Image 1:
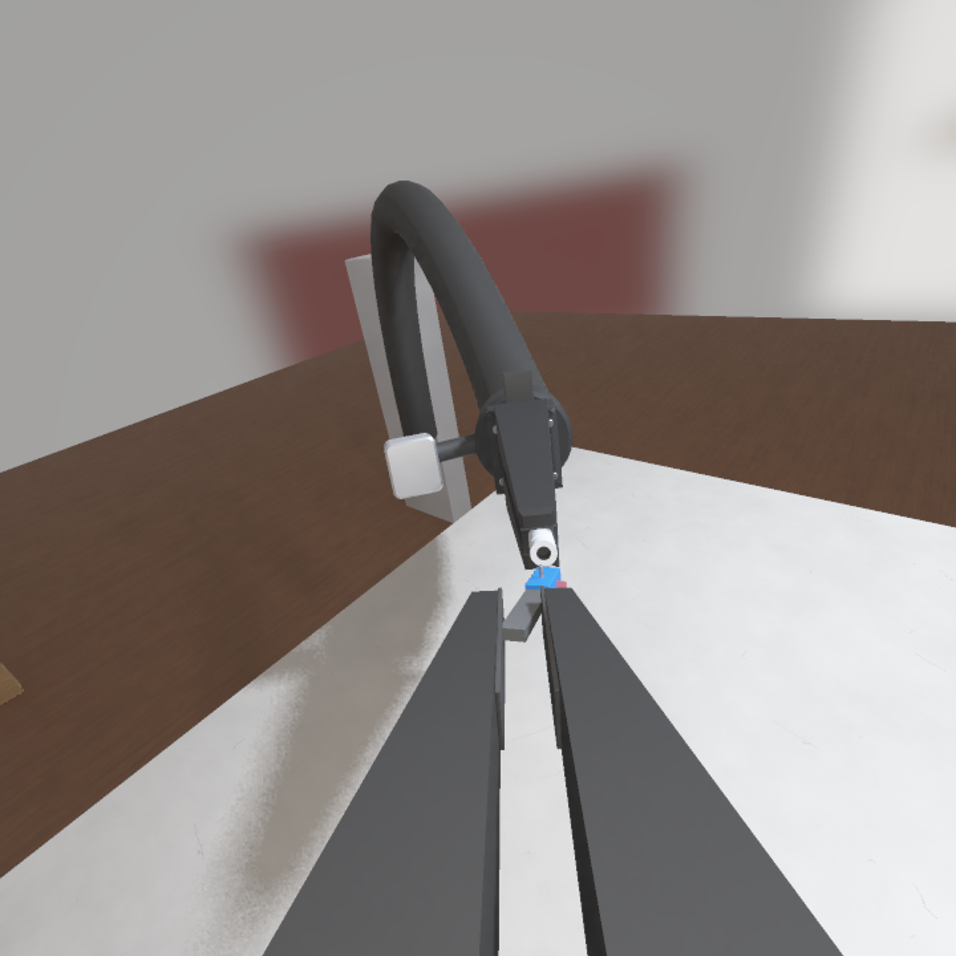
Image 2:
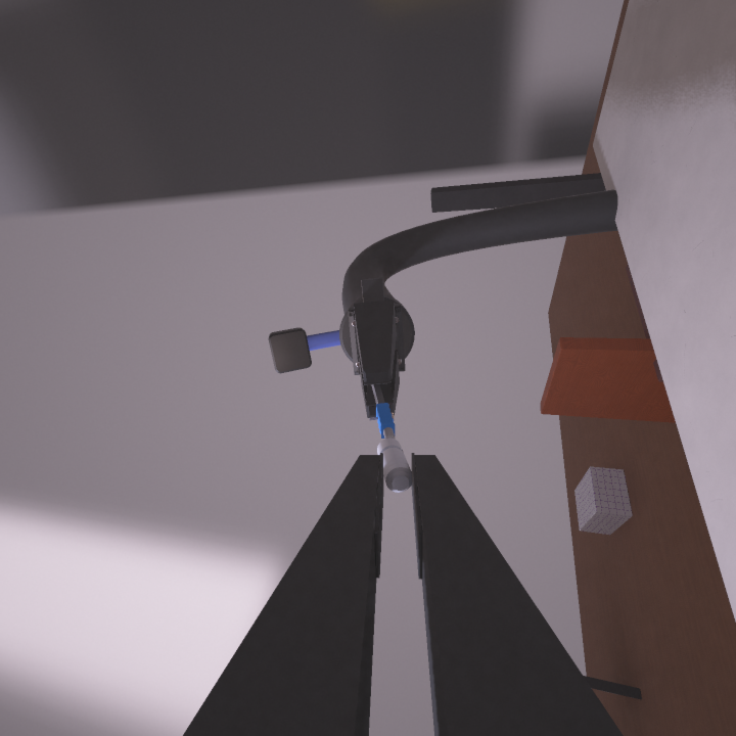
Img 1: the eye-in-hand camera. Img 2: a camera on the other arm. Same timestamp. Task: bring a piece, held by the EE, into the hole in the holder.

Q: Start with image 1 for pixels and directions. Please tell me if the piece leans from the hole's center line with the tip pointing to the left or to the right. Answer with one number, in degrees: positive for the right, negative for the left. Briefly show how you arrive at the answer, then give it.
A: Tip at (552, 571)
30 mm back along its center line: (529, 608)
If it were straight, that would be at (560, 609)
The difference has a component of 30.8 px to the left
At about 3.8 px/mm, that's 30.8 / 3.8 = 8.1 mm
Its back end leans asin(8.1 / 30) = 16° that way, so its tip points to the right
Final answer: 16
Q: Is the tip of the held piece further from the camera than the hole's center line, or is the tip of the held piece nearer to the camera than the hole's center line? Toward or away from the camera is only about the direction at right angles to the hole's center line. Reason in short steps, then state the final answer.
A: Image 1: tip at (552, 571), hole at (543, 553)
Image 2: tip at (390, 439), hole at (389, 449)
Let g be the gap along the axis, d the offset away from image 1's camera, and s the offset to the right in image 1
s ≈ 1.4 mm
In image 1 it looks 6.0 mm out along the axis: 0.3 g + 0.95 d - 0.01 s = 6.0
In image 2 it looks 3.9 mm out along the axis: 0.47 g - 0.33 d - 0.82 s = 3.9
Solving: g = 12.4 mm, d = 2.4 mm
Final answer: further
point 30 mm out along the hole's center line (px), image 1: (550, 584)
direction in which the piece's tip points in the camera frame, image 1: [0.34, -0.15, 0.93]
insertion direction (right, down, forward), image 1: [0.07, -0.15, 0.99]
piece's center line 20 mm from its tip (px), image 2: (382, 410)
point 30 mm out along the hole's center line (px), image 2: (378, 419)
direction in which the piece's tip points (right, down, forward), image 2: [0.13, 0.51, -0.85]
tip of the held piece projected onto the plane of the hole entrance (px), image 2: (395, 452)
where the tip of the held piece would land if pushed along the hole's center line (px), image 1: (549, 559)
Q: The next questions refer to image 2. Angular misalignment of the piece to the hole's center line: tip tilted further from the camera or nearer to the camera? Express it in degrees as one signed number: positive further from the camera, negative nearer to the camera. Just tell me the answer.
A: 16
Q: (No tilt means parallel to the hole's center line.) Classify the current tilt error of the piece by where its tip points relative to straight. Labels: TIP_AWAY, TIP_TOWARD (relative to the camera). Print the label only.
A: TIP_AWAY
